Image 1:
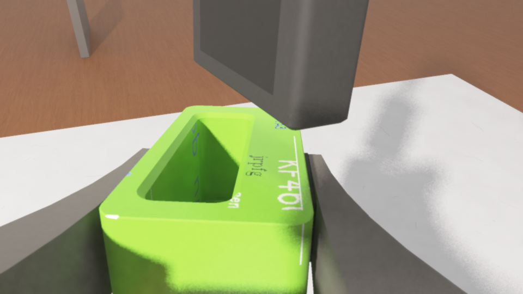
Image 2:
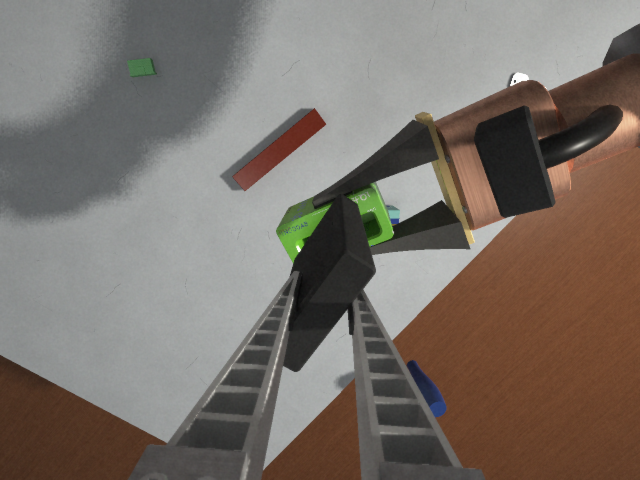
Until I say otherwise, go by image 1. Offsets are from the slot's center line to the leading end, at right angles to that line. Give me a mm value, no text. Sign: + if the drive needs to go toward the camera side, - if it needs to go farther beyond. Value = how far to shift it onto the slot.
1
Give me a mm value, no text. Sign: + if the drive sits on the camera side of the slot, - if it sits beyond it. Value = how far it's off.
-1
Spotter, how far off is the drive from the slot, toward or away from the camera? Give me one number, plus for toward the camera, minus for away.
-1 mm
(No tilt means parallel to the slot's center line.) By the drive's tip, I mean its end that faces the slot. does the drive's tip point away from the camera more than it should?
yes
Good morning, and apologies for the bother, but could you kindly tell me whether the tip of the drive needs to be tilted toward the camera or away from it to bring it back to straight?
Toward
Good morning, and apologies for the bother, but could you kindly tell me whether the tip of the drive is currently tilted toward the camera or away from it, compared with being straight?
Away
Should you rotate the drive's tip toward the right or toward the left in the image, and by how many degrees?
Toward the right, 2°
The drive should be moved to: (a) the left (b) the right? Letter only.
a
